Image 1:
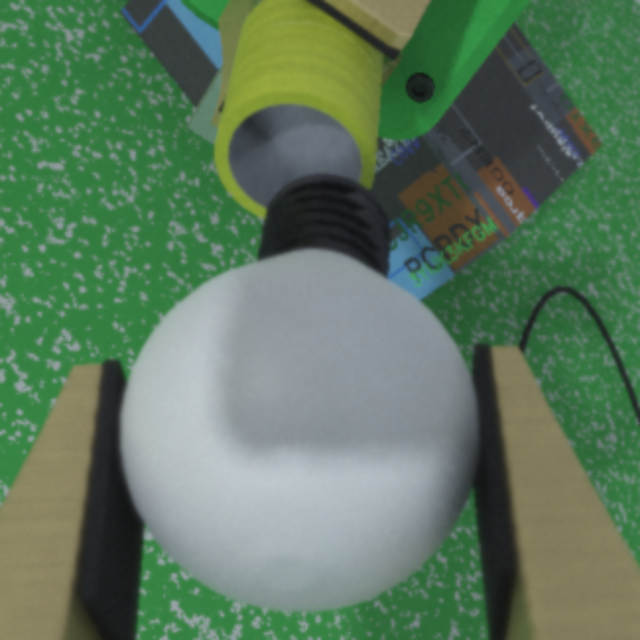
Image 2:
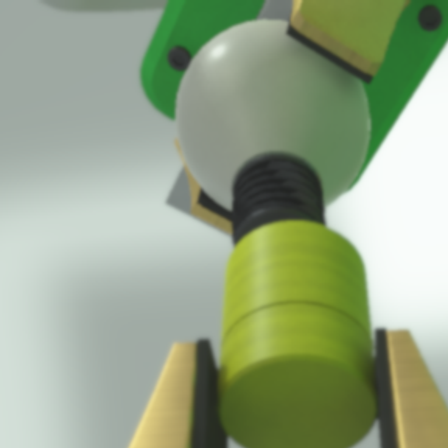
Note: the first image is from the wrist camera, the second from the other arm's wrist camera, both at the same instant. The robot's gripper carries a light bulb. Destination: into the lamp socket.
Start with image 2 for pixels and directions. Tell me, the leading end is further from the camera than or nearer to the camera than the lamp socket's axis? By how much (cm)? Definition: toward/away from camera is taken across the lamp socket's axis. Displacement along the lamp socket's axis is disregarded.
Further, 0.41 cm

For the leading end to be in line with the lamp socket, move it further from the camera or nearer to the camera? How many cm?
Nearer, 0.41 cm

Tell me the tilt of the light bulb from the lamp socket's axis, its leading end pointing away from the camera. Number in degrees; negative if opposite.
1

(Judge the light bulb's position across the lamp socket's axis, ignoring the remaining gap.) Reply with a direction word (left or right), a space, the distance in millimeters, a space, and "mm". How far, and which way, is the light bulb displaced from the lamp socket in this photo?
left 2.1 mm

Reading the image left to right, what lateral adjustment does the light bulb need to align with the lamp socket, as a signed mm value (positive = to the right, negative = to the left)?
+2.1 mm
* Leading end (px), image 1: (328, 224)
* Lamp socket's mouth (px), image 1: (295, 162)
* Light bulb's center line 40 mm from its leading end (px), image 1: (296, 498)
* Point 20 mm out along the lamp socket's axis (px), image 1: (278, 274)
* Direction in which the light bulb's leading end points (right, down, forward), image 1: [-0.01, -0.72, 0.69]
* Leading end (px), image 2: (280, 249)
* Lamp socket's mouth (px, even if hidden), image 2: (296, 278)
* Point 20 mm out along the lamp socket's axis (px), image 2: (295, 190)
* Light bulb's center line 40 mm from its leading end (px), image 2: (272, 99)
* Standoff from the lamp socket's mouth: 1.15 cm
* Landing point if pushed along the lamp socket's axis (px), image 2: (280, 302)
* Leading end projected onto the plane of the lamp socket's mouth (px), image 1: (335, 163)

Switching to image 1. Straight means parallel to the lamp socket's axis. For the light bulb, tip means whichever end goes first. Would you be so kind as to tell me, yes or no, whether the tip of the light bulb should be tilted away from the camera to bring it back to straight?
No

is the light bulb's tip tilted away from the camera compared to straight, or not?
yes

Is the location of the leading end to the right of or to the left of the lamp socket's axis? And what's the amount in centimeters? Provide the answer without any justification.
Right, 0.46 cm
